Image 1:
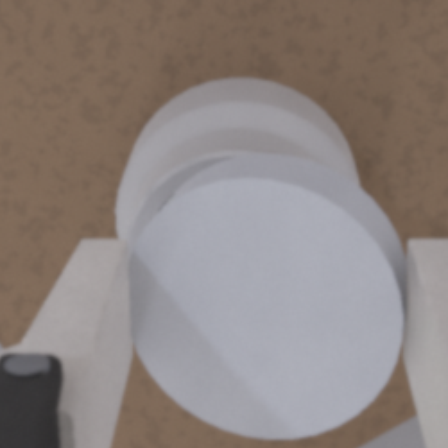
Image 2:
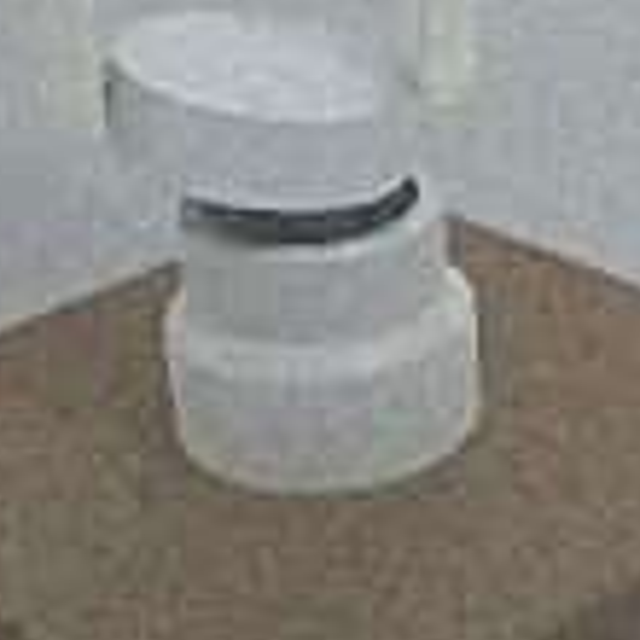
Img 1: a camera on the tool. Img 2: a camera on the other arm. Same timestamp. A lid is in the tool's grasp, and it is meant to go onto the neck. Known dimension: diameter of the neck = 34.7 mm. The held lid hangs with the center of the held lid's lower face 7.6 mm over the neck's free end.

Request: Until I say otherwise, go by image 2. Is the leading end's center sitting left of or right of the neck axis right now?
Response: Left
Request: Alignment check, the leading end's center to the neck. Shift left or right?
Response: Right
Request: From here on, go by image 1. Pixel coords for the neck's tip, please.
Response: (236, 259)
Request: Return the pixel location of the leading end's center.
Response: (274, 279)
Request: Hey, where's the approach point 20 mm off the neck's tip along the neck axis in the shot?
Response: (233, 319)
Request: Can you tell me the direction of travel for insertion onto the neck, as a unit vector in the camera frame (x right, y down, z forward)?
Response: [0.08, -0.31, 0.95]
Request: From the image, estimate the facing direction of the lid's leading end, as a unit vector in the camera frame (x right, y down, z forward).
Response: [0.27, -0.29, 0.92]
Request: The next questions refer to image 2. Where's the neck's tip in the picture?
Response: (309, 198)
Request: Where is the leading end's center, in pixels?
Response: (259, 149)
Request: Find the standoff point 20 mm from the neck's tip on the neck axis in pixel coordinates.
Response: (295, 50)
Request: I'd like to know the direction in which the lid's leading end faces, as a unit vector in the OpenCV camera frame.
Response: [-0.15, 0.88, 0.46]
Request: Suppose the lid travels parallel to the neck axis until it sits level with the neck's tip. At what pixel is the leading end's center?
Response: (265, 204)
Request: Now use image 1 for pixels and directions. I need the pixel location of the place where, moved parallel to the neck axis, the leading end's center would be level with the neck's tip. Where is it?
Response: (274, 259)
